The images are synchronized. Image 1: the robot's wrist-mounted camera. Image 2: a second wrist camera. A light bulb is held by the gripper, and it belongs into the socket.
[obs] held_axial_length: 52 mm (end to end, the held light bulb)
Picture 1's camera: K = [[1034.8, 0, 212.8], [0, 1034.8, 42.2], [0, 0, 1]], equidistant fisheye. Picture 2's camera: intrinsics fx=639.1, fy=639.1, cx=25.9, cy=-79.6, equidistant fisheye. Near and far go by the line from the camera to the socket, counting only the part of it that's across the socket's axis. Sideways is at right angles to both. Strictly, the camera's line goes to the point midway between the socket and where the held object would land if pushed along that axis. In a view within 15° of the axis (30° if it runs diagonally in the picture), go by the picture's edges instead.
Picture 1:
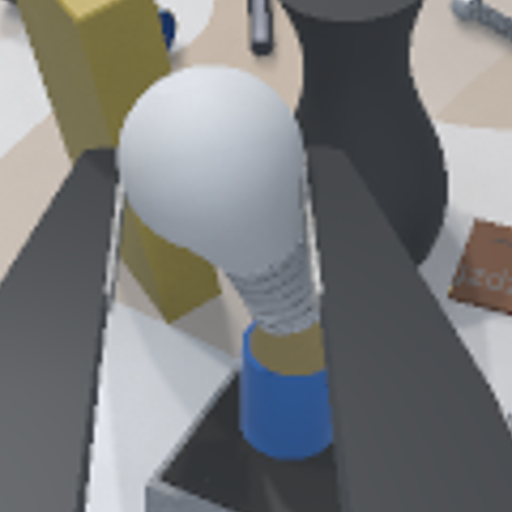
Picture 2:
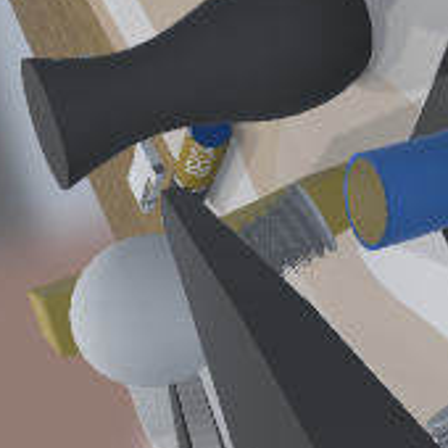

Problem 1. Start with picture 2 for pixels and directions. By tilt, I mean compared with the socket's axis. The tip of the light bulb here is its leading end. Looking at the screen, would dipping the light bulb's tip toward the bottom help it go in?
Yes
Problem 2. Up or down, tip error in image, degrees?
Up 21°
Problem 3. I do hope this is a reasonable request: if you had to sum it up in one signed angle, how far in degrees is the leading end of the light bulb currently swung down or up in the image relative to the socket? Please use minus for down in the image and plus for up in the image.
+21°
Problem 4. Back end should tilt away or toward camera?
toward
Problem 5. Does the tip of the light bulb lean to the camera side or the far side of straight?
It leans to the camera side, by 15°.
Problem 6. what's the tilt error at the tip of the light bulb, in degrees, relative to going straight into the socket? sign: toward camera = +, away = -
+15°
